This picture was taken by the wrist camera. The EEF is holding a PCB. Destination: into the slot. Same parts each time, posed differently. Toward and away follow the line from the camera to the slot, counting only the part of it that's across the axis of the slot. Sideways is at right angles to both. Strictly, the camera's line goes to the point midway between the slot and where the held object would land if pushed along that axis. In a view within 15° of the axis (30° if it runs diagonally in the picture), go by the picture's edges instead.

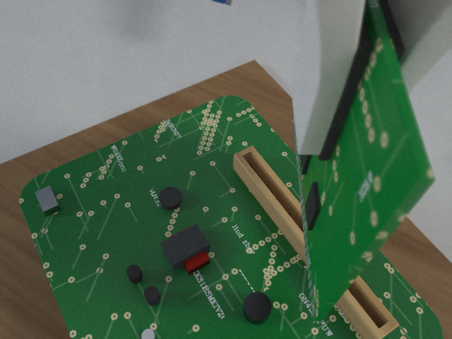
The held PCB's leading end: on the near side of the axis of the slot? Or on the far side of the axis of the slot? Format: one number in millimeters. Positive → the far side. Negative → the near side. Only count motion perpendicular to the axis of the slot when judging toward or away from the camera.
0.8
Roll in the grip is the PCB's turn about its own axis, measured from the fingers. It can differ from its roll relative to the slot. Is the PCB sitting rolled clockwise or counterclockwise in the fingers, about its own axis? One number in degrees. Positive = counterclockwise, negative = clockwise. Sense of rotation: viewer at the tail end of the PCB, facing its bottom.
0
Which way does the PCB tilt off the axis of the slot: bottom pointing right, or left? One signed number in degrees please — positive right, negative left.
1
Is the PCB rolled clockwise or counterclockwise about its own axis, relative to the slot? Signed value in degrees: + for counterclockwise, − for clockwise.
-33
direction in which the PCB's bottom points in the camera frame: [0.00, 0.55, 0.83]

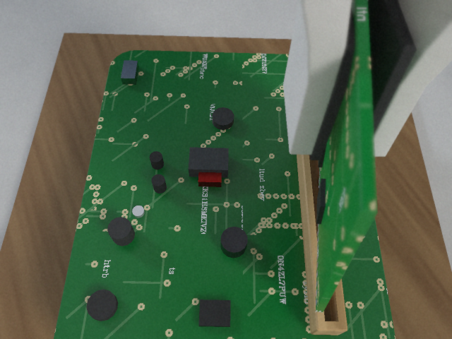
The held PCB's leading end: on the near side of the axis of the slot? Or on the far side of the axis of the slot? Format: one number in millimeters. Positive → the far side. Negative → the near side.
0.6
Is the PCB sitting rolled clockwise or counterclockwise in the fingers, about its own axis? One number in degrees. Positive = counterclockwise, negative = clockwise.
-7
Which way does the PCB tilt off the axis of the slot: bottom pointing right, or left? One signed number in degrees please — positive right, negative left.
7
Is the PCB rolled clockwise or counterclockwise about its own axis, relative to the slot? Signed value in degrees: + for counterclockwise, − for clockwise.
-7
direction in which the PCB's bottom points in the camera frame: [0.11, 0.48, 0.87]

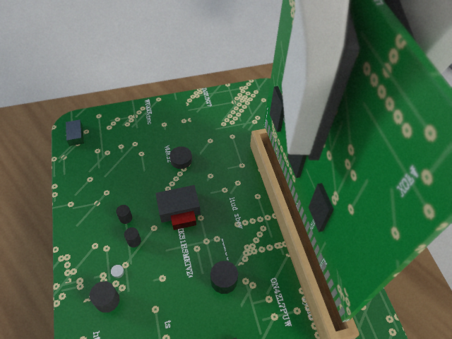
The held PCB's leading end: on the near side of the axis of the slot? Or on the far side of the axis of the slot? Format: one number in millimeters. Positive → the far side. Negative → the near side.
0.0
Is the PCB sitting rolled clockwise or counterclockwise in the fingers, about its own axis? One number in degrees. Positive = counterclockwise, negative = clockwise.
15
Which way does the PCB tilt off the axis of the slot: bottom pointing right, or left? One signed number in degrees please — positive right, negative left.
-1
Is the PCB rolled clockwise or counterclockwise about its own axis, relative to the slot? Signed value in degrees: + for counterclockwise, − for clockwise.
0
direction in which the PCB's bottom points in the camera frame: [-0.02, 0.57, 0.82]

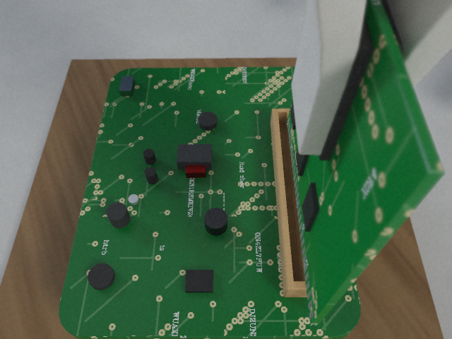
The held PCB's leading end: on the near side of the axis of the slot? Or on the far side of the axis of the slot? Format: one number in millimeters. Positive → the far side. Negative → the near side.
-13.8
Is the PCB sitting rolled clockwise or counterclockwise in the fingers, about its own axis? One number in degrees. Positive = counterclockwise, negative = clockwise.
1
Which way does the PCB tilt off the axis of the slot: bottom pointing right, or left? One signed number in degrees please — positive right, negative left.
-2
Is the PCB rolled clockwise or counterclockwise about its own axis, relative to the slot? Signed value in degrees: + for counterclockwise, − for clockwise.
0
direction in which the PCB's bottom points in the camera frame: [-0.02, 0.57, 0.82]

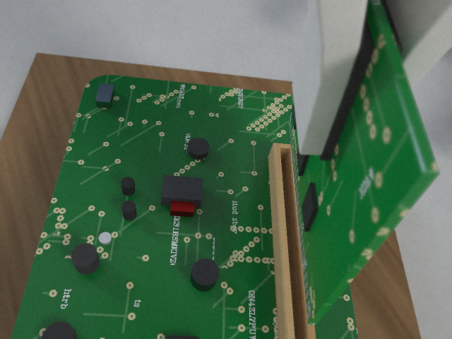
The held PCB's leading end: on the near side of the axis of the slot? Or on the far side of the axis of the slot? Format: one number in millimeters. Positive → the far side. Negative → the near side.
4.4
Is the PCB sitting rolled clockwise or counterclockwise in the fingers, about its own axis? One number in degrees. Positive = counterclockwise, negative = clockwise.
0
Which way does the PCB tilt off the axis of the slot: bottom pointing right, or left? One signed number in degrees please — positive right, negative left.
6
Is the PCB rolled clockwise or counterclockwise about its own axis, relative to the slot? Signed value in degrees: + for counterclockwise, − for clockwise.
0
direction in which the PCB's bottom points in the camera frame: [-0.02, 0.57, 0.82]

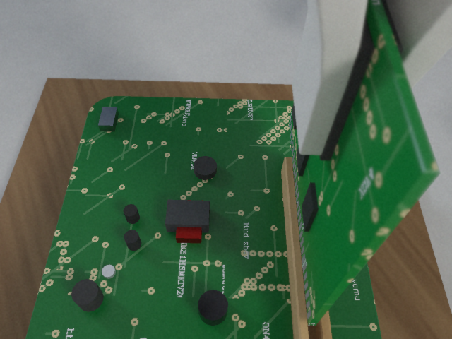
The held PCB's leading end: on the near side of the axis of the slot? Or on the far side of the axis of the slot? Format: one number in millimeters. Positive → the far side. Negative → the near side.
11.9
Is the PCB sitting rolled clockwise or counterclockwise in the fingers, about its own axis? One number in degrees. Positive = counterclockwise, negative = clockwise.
0
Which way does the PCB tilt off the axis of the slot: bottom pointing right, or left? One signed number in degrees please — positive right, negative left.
0
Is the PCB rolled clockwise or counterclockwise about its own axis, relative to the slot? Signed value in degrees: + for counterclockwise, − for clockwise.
0
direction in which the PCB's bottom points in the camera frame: [-0.02, 0.57, 0.82]

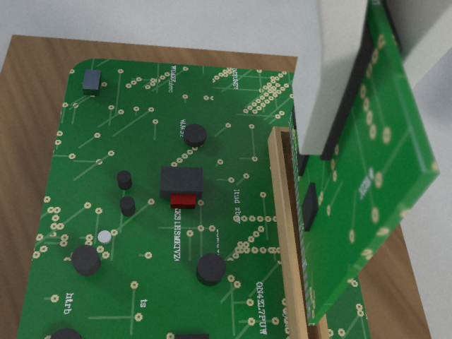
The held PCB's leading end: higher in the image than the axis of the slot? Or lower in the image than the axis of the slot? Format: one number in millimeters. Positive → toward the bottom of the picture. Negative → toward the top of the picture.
-4.0
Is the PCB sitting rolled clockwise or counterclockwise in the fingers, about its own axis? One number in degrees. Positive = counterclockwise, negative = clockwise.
0
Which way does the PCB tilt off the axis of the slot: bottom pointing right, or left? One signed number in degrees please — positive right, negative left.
7
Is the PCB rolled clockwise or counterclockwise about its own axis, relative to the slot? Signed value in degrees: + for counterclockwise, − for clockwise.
-4
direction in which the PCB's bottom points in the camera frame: [-0.02, 0.57, 0.82]

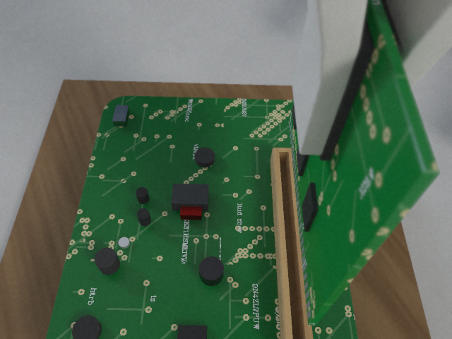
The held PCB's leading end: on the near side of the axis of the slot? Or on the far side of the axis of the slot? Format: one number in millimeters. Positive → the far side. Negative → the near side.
0.0
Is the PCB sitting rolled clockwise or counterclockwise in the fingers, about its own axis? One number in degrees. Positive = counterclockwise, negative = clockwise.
0
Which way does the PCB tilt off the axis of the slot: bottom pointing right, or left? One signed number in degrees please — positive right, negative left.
0
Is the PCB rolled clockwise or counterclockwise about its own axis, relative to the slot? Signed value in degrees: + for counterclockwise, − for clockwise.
0
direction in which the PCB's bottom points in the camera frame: [-0.02, 0.57, 0.82]
